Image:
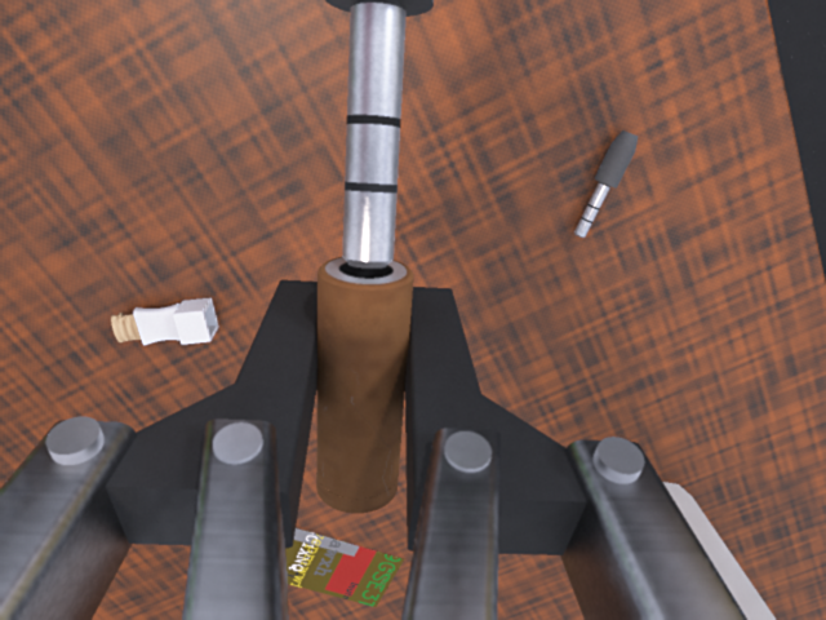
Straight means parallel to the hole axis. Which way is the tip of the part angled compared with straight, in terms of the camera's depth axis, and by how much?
Toward the camera, 11°

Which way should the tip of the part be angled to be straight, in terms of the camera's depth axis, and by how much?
Away from the camera, 11°
